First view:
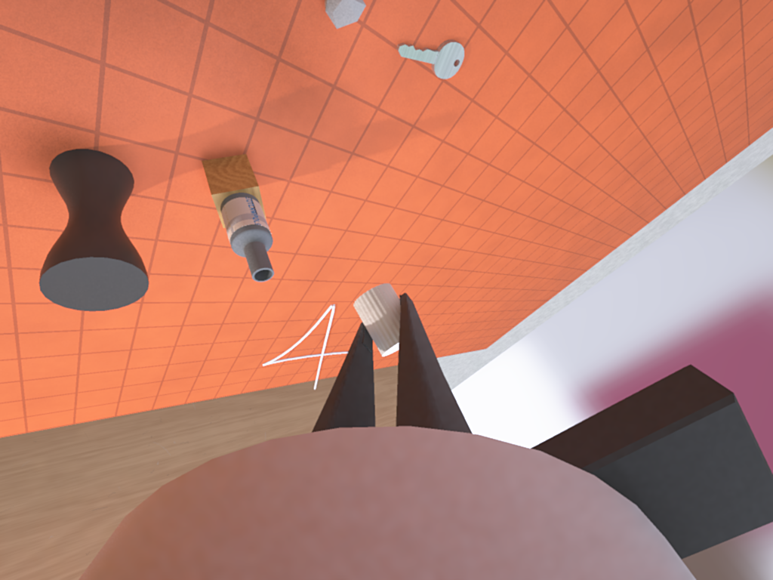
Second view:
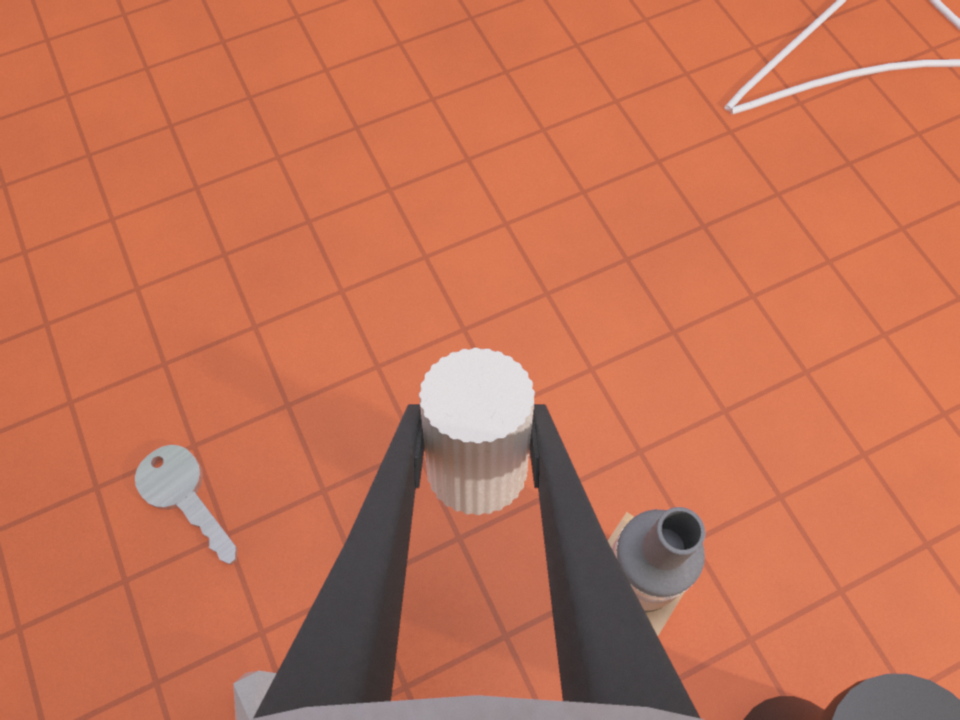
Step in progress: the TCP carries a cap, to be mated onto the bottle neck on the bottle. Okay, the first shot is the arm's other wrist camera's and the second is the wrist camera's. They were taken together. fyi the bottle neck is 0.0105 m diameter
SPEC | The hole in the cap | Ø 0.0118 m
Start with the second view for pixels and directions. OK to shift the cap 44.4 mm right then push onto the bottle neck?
Not yet. Swing the cap's tail end 12° toward the bottom of the picture, pivoting on its leading end. Then make that move, and push it straight on.
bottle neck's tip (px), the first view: (263,275)
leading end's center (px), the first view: (372,295)
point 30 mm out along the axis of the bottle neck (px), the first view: (280,326)
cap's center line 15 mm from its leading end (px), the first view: (391,327)
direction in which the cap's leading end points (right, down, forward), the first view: [-0.50, -0.82, 0.28]
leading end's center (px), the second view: (476,469)
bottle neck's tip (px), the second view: (681,530)
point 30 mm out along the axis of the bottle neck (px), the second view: (716,492)
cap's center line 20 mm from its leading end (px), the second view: (476,404)
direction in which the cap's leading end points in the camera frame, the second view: [0.00, 0.60, 0.80]
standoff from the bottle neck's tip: 44.3 mm
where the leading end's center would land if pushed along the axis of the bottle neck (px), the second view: (477,530)
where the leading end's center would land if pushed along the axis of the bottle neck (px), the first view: (333,220)
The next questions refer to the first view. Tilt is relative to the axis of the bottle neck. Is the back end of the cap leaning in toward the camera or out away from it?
away
